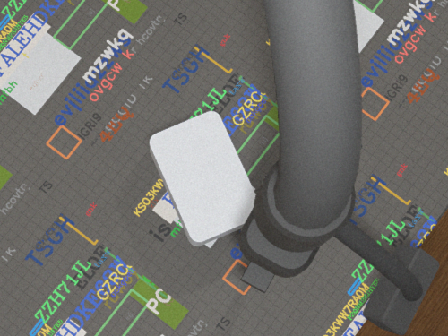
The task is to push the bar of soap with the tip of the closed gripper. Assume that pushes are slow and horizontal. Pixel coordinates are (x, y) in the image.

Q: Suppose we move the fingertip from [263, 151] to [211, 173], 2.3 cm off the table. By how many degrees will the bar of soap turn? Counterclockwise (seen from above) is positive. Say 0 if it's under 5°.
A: 0
